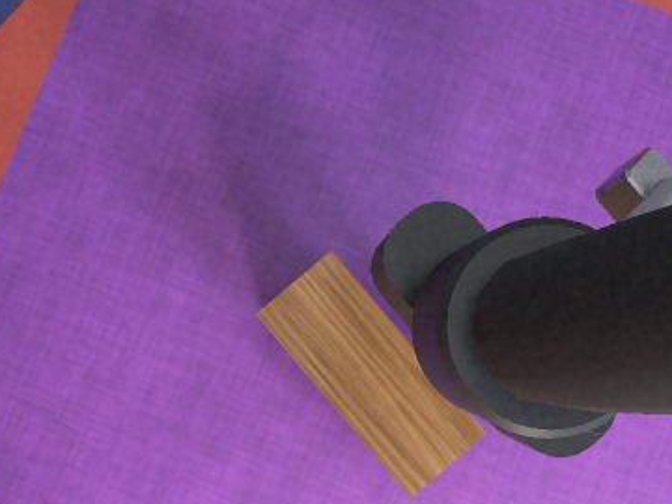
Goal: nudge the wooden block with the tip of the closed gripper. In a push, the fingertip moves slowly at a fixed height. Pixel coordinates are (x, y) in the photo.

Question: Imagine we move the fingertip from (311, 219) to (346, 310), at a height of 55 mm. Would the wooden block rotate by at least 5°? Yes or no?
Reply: No
